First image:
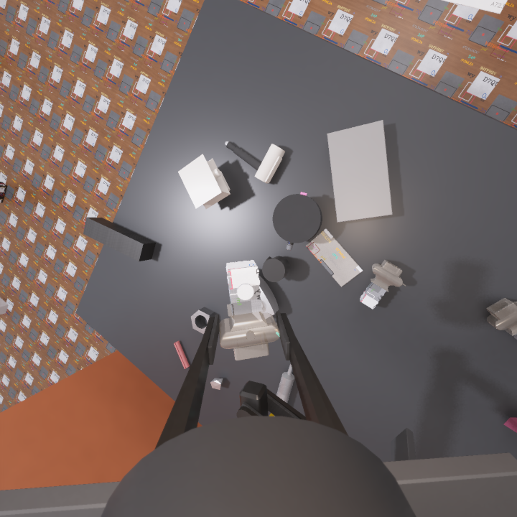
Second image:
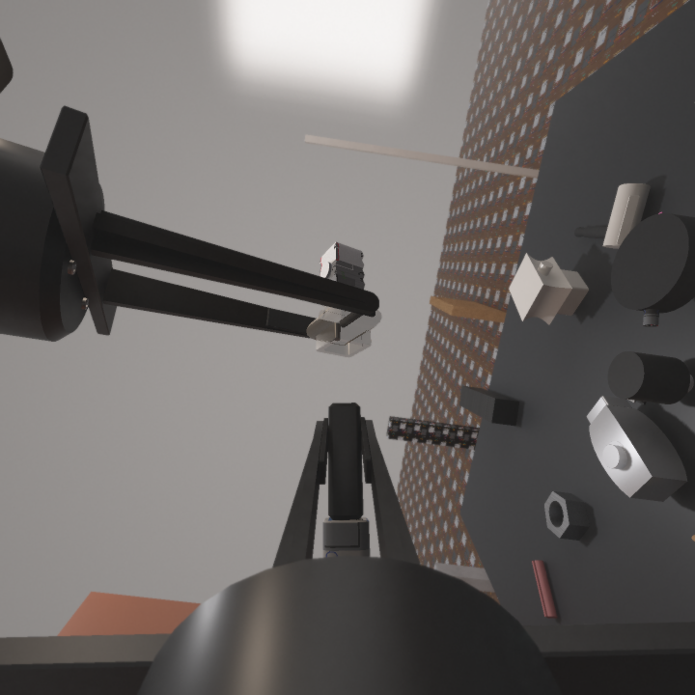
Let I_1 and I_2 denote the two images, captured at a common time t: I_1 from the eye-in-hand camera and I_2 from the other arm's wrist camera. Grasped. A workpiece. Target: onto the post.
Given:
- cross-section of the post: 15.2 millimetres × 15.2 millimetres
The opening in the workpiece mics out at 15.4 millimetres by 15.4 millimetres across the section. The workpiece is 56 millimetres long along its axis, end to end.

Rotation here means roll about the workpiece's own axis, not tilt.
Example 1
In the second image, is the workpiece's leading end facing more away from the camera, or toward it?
toward
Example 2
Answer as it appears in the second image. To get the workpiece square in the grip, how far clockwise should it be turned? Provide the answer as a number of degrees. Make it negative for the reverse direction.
-6
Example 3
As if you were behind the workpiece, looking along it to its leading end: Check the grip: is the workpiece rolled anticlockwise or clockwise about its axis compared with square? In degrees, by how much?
6° anticlockwise
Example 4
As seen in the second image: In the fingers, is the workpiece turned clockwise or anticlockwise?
clockwise
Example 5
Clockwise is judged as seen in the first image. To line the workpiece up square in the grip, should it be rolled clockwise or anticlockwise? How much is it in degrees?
6° clockwise
